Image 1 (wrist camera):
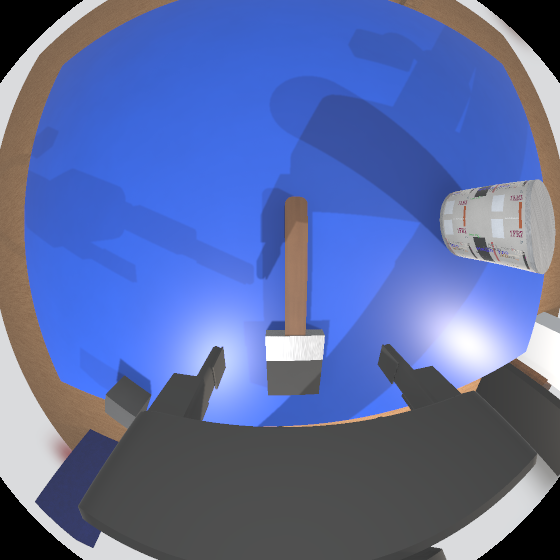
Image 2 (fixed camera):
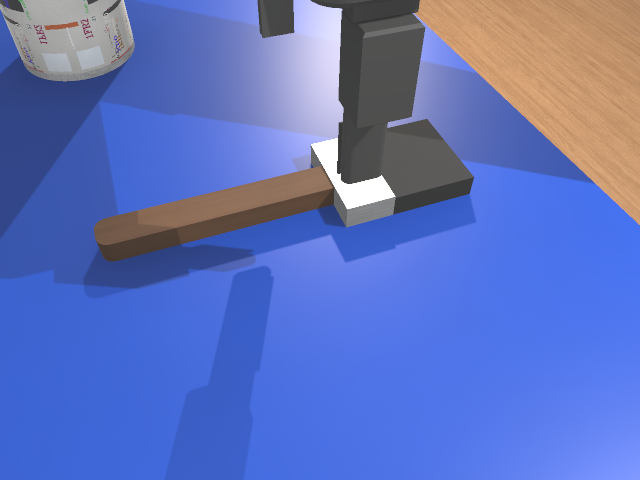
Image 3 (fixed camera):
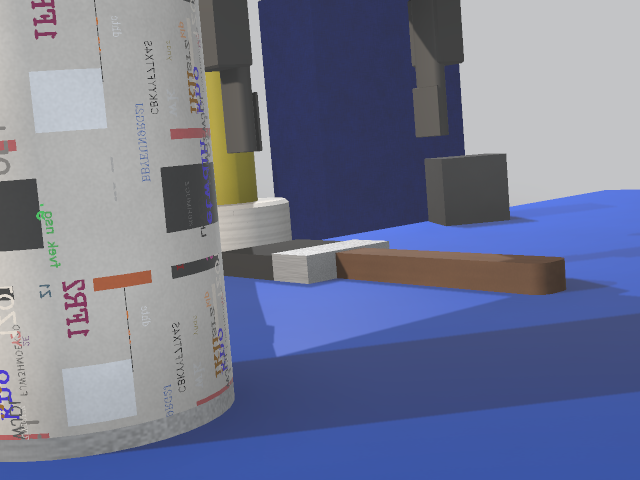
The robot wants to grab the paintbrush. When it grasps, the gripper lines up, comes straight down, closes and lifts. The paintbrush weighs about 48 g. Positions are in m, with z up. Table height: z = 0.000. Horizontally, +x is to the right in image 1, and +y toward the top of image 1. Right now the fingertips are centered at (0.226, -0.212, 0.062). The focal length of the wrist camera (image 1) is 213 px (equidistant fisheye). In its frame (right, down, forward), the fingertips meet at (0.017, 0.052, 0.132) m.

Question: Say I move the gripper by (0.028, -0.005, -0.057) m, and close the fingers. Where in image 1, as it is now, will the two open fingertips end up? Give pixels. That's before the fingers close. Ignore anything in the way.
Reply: (270, 329) and (380, 326)

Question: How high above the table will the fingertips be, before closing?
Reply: 0.005 m

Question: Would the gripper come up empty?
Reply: Yes.

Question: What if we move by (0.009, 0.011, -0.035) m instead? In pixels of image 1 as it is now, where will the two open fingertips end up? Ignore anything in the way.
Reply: (245, 323) and (374, 321)

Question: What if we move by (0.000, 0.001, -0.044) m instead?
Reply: (236, 329) and (359, 328)
